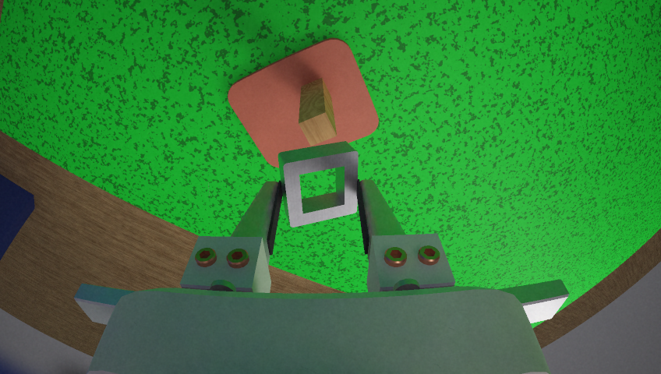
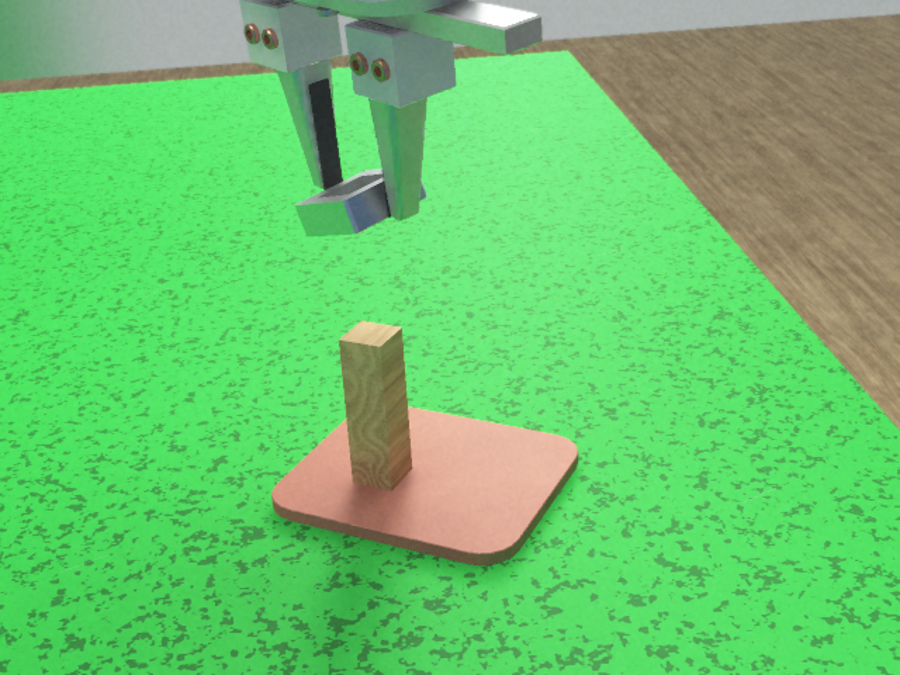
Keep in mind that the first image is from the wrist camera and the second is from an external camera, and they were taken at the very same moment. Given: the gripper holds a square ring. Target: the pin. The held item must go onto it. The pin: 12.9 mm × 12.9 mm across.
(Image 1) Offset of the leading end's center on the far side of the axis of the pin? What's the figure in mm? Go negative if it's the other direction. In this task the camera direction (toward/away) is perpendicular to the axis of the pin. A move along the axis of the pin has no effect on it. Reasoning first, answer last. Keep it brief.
Image 1: leading end at (315, 177), pin at (317, 129)
Image 2: leading end at (366, 217), pin at (370, 333)
Let g be the gap along the axis, d the offset away from image 1's camera, and s the offset to the right in image 1
s ≈ -1.7 mm
In image 1 it looks 17.0 mm out along the axis: 0.48 g + 0.88 d + 0.01 s = 17.0
In image 2 it looks 30.4 mm out along the axis: 0.9 g + 0.25 d + 0.34 s = 30.4
Solving: g = 34.2 mm, d = 0.7 mm
Answer: 0.7
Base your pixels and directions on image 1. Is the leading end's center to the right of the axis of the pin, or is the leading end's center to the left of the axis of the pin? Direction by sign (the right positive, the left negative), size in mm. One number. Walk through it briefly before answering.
Leading end at (315, 177), pin at (317, 129)
Gap along the axis ≈ 34.1 mm
Pushed straight on, it lands at (314, 131)
Its miss has a component of 3.7 px to the left
Scale that way ≈ 2.27 px/mm
Offset = 3.7 / 2.27 = 1.6 mm
Answer: -1.6
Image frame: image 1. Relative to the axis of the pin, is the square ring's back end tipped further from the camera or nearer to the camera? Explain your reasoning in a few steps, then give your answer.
Leading end at (315, 177)
10 mm back along its center line: (324, 191)
If it were straight, that would be at (315, 196)
The difference has a component of 3.0 px nearer to the camera
At about 2.32 px/mm, that's 3.0 / 2.32 = 1.3 mm
Its back end leans asin(1.3 / 10) = 7° that way, so its leading end points further from the camera
Answer: nearer
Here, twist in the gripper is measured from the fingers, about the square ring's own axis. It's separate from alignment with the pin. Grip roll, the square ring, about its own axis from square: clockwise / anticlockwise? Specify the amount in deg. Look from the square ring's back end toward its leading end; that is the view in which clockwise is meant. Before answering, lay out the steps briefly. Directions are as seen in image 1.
Across its leading end, its midline runs from (281, 184) to (347, 171)
Square in the fingers, that would run from (281, 184) to (347, 172)
So it's rolled about 1° anticlockwise
Answer: anticlockwise, 1°
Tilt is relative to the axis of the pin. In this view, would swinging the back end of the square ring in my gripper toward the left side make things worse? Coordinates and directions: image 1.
No
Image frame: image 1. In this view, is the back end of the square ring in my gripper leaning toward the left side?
No
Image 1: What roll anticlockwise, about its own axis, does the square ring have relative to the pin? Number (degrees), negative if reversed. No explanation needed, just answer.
-23
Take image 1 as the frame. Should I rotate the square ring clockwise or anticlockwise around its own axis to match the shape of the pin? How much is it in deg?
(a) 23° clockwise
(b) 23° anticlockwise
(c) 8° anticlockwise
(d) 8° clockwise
b
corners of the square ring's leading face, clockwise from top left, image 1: (277, 152), (347, 140), (347, 199), (284, 213)
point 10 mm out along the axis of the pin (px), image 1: (318, 141)
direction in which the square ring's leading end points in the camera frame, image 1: [-0.32, -0.50, 0.81]
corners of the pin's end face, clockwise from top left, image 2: (338, 339), (361, 320), (402, 327), (380, 346)
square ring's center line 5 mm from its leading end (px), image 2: (360, 199)
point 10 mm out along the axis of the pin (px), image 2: (367, 300)
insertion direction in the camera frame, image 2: [0.05, 0.90, 0.43]
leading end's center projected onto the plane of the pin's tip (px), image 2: (376, 334)
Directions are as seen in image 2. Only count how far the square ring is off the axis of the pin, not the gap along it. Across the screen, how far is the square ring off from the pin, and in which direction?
1.6 mm to the right
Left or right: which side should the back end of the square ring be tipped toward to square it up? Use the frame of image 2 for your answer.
Right
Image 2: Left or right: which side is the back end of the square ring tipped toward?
Left
